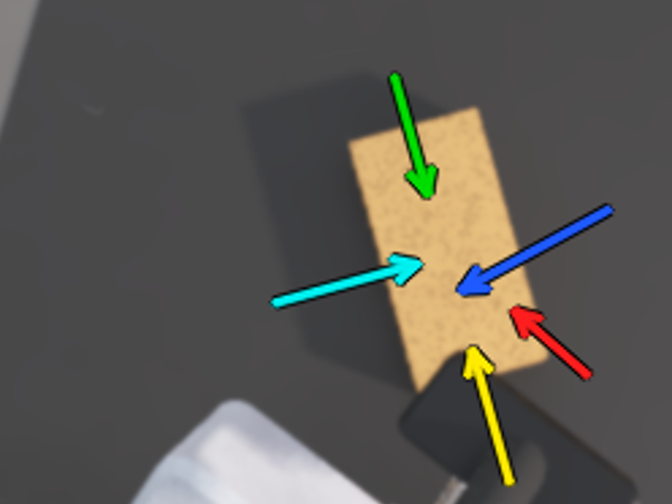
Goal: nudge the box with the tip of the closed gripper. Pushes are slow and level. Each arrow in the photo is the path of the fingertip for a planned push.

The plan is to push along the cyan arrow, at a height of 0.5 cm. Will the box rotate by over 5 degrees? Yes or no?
No
